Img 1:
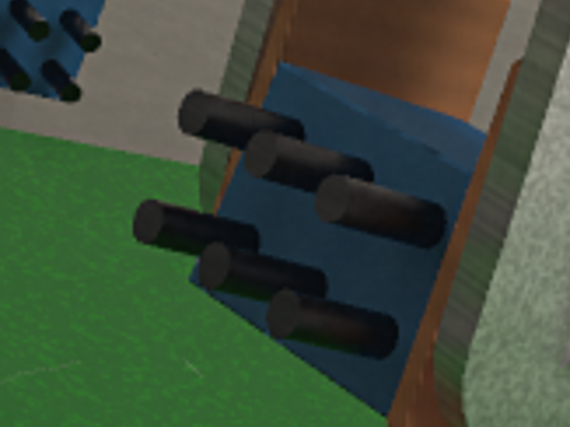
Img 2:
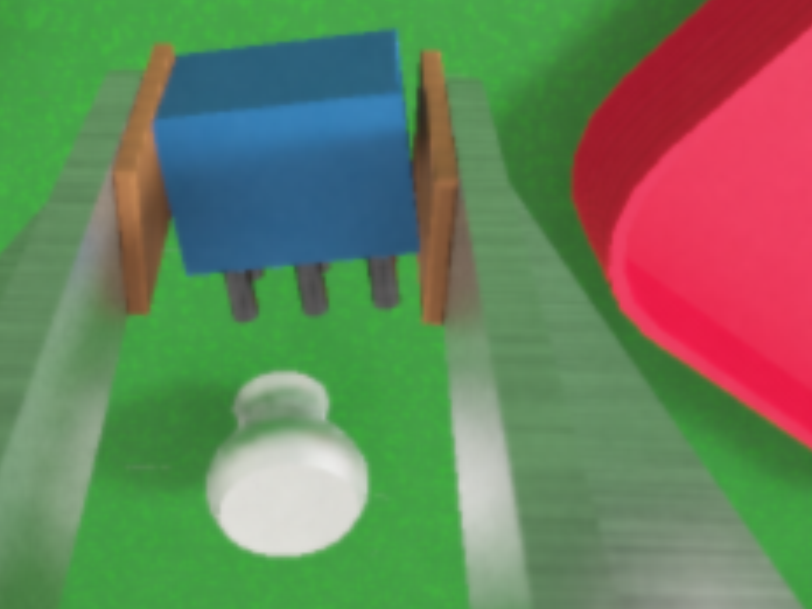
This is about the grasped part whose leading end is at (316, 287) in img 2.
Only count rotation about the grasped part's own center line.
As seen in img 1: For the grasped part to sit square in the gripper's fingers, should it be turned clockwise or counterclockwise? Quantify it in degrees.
0°
